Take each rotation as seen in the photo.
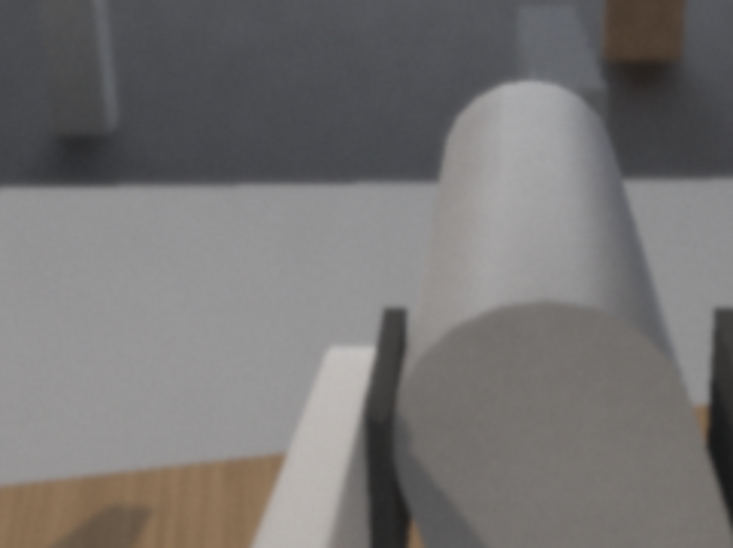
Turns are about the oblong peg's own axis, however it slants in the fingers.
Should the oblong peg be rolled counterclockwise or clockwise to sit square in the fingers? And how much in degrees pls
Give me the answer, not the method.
Clockwise, 18°
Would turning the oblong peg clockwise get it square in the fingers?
Yes
